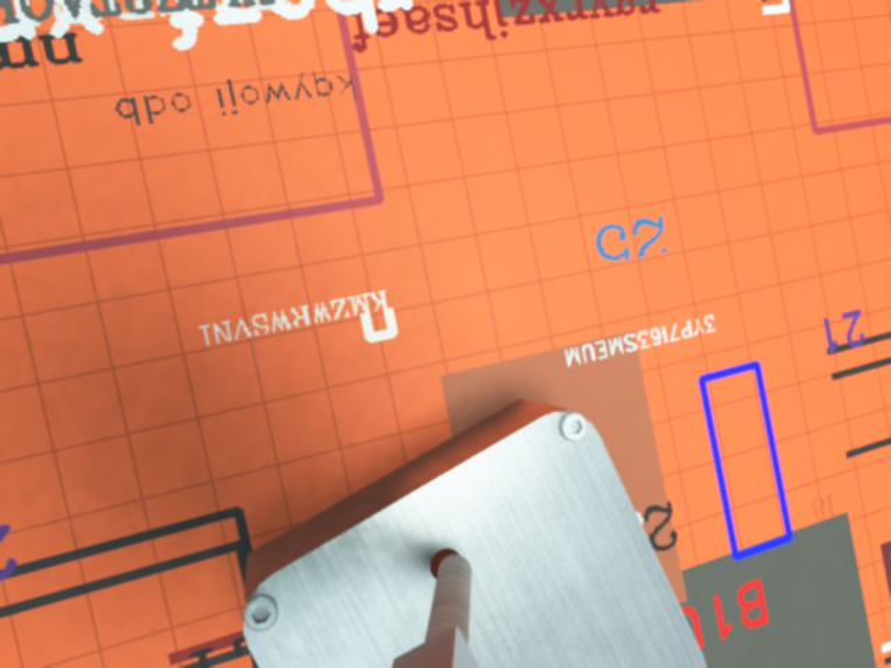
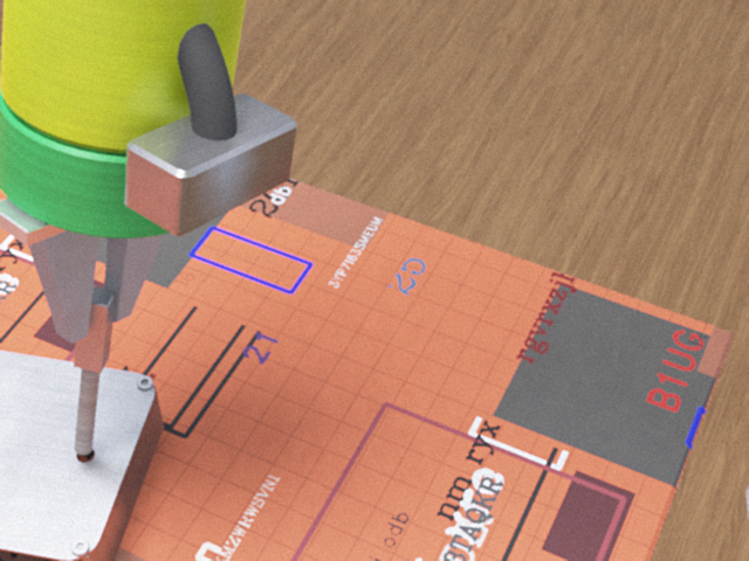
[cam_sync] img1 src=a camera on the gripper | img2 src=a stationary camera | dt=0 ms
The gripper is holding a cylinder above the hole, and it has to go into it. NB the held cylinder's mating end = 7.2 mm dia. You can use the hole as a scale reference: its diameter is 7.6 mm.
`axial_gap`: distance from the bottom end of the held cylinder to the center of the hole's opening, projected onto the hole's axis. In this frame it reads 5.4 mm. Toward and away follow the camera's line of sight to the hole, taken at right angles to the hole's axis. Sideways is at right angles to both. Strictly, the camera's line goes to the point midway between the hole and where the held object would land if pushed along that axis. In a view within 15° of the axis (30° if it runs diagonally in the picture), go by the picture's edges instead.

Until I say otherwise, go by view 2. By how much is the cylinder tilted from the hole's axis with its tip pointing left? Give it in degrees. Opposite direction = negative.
16.1
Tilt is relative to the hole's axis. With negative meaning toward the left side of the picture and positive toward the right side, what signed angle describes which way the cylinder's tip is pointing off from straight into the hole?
-16.1°
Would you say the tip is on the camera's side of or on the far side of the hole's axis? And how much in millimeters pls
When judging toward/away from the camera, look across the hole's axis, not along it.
camera's side, 0.5 mm
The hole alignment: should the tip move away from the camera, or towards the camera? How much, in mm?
away, 0.5 mm
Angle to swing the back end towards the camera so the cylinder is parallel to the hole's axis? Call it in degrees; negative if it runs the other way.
9.7
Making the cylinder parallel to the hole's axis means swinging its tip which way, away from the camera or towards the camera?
away
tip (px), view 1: (455, 571)
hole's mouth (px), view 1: (446, 565)
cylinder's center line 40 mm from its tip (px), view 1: (444, 658)
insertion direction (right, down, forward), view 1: [-0.27, 0.02, 0.96]
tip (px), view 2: (83, 448)
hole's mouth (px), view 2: (85, 454)
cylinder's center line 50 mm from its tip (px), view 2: (92, 351)
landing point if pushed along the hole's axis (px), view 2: (85, 455)
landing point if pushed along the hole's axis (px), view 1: (448, 563)
